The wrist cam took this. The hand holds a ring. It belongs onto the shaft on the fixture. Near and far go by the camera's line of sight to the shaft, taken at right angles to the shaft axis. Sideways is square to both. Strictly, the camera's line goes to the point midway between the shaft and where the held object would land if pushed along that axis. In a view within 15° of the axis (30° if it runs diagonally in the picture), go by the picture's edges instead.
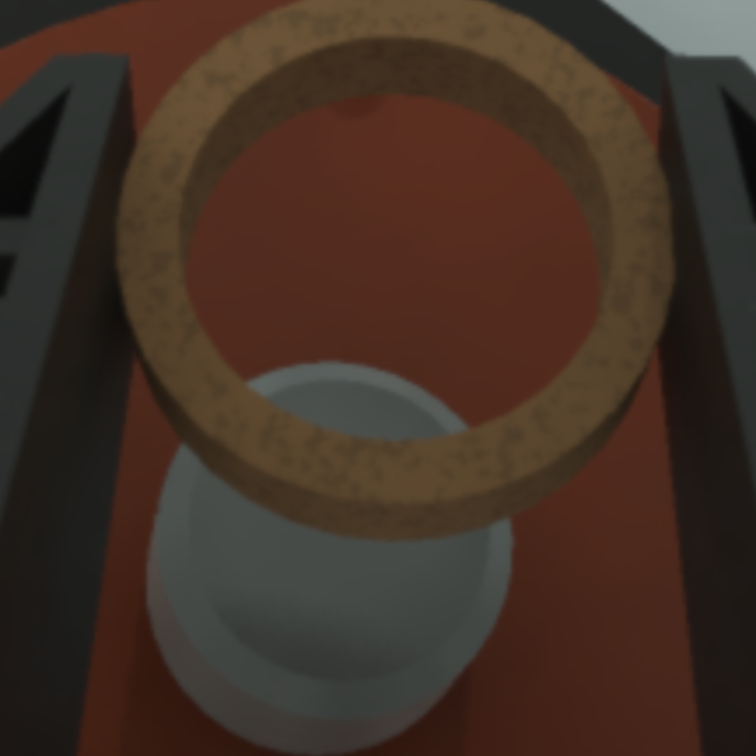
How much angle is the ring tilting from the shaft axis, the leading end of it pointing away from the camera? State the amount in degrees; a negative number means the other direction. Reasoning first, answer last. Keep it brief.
Leading end at (392, 278)
10 mm back along its center line: (397, 213)
If it were straight, that would be at (419, 213)
The difference has a component of 8.7 px towards the camera
At about 15.47 px/mm, that's 8.7 / 15.47 = 0.6 mm
Its upper end leans asin(0.6 / 10) = 3° that way, so its leading end points away from the camera
Answer: 3
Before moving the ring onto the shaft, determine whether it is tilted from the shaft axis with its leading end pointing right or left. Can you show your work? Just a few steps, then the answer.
Leading end at (392, 278)
10 mm back along its center line: (397, 213)
If it were straight, that would be at (419, 213)
The difference has a component of 20.4 px left
At about 17.17 px/mm, that's 20.4 / 17.17 = 1.2 mm
Its upper end leans asin(1.2 / 10) = 7° that way, so its leading end points right
Answer: right
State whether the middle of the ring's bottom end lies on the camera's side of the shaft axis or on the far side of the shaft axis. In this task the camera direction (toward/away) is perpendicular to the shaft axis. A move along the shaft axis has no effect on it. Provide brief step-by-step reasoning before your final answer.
Leading end at (392, 278), shaft at (340, 525)
Gap along the axis ≈ 20.7 mm
Pushed straight on, it lands at (347, 390)
Its miss has a component of 125.1 px away from the camera
Scale that way ≈ 13.87 px/mm
Offset = 125.1 / 13.87 = 9.0 mm
Answer: far side
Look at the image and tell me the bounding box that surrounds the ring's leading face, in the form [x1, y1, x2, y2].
[129, 46, 657, 542]
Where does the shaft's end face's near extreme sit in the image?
(279, 666)
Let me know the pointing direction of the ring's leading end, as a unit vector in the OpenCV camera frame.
[-0.01, 0.51, 0.86]
